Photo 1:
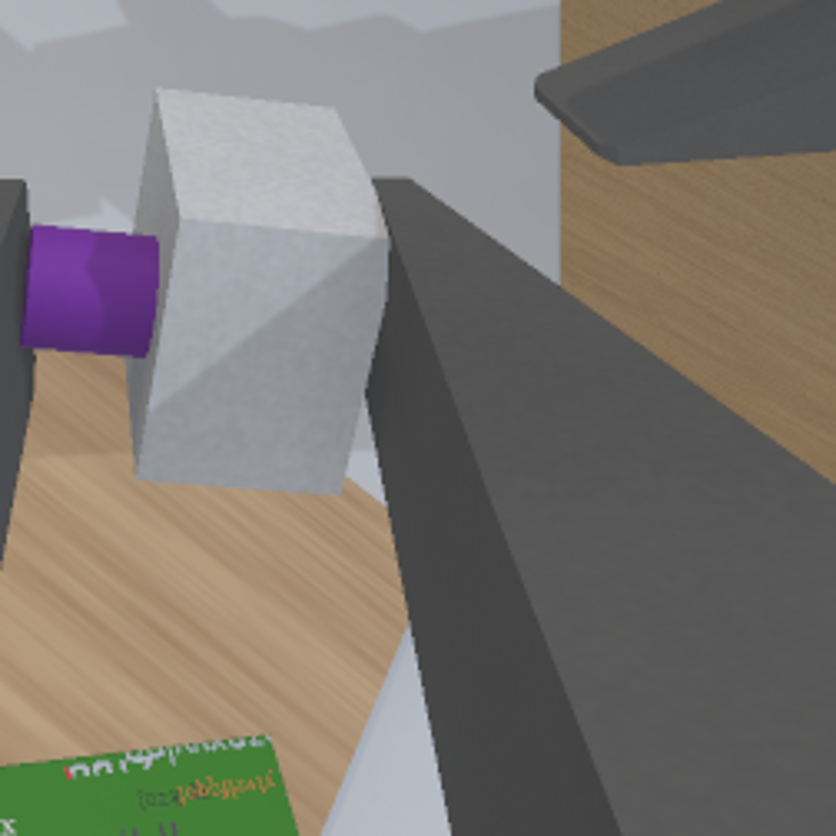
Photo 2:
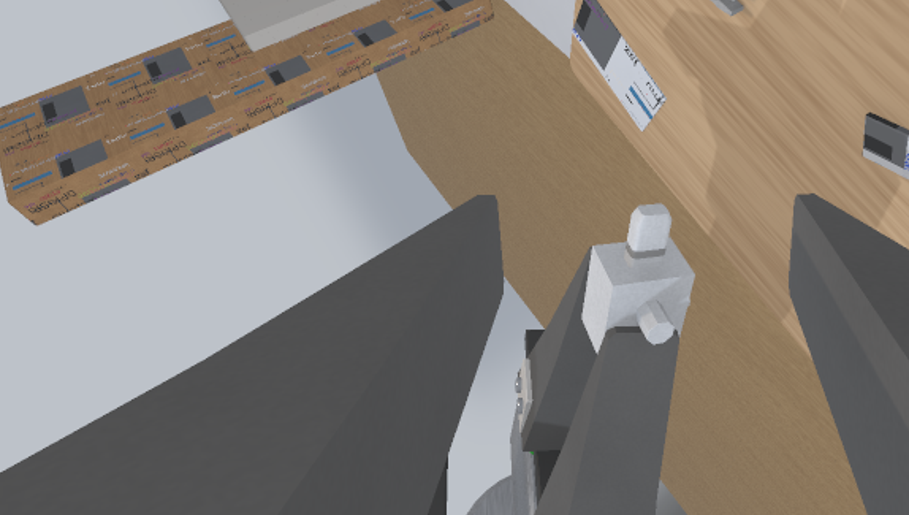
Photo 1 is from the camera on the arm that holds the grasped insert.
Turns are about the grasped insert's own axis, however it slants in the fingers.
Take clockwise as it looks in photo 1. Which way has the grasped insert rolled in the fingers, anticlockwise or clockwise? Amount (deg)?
Clockwise, 9 degrees

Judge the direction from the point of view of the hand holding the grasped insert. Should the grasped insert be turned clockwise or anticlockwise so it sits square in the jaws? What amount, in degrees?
Anticlockwise, 9 degrees

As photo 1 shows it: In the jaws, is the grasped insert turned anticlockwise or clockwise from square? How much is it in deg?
Clockwise, 9 degrees

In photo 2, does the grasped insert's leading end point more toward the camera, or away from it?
Toward

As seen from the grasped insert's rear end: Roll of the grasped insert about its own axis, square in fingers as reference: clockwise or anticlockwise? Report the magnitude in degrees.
Clockwise, 9 degrees
